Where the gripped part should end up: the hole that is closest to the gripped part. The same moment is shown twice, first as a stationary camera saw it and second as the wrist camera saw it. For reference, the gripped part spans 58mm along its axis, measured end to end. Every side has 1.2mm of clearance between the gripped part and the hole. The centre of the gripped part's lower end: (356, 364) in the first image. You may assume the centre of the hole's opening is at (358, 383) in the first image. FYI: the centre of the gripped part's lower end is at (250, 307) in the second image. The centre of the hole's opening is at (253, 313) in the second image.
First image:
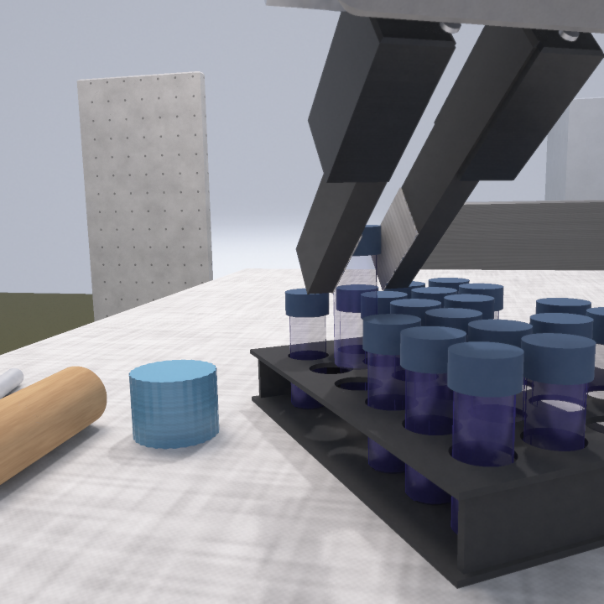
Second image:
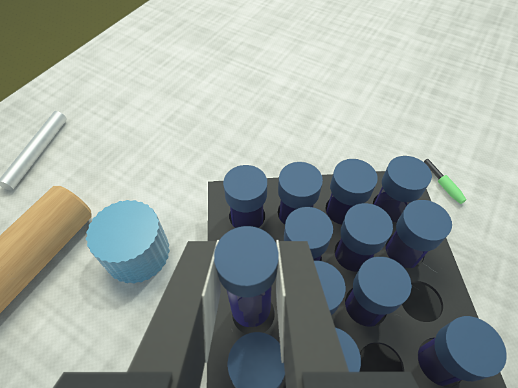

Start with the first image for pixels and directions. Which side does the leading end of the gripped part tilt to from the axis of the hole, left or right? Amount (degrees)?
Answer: 0 deg
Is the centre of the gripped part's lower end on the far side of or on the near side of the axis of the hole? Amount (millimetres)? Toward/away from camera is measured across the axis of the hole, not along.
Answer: 0.3 mm to the near side
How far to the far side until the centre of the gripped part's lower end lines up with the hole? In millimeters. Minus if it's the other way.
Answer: +0.3
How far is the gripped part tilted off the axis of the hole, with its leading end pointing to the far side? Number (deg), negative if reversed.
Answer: 0
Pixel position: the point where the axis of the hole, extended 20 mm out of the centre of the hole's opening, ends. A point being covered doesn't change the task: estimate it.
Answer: (358, 337)
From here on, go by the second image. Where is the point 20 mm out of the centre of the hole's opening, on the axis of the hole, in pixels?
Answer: (252, 299)
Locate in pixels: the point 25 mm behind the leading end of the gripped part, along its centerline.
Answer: (249, 289)
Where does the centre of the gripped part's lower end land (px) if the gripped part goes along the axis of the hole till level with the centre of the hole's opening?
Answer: (251, 313)
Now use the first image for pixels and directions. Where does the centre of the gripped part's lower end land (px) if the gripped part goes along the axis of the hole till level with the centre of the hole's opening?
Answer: (356, 383)
